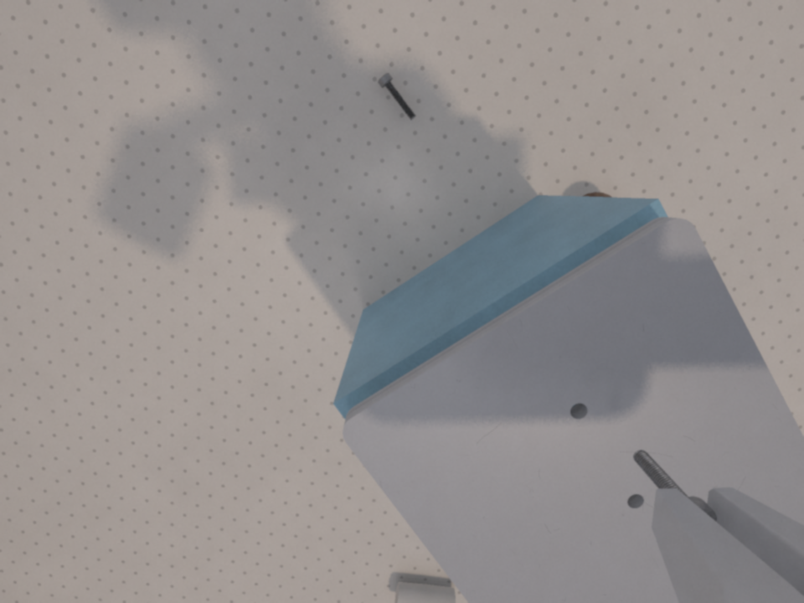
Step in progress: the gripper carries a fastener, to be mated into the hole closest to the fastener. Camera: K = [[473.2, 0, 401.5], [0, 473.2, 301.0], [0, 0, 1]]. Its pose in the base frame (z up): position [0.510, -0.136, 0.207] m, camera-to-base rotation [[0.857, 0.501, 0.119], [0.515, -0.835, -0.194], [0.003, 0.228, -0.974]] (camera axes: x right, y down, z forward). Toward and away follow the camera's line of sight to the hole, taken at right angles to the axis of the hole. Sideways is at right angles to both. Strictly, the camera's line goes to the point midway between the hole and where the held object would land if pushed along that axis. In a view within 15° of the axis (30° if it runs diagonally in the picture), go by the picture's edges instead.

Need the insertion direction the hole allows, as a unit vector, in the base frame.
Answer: [0.00, 0.00, -1.00]

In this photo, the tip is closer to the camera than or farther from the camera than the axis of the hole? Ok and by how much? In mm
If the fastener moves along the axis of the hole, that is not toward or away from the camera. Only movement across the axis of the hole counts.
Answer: Farther, 8.0 mm

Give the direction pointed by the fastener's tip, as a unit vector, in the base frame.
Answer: [0.00, 0.00, -1.00]

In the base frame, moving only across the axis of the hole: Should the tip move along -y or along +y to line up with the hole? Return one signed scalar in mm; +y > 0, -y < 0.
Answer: -1.0

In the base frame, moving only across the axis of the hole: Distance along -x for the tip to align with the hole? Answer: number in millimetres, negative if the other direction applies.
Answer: 8.8

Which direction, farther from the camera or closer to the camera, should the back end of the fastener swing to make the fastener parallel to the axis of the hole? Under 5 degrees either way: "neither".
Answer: neither

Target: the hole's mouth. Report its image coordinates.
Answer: x=578, y=411

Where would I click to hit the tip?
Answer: x=640, y=456

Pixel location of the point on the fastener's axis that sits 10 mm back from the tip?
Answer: x=667, y=486

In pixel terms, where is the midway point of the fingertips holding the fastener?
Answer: x=689, y=505

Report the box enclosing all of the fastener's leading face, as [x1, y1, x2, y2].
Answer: [632, 449, 647, 462]

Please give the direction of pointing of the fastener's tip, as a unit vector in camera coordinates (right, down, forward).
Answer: [0.00, -0.23, 0.97]

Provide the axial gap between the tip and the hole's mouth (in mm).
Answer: 12.6 mm

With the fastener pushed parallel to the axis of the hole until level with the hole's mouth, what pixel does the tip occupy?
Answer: x=612, y=425

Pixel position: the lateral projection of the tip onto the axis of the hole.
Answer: x=602, y=439
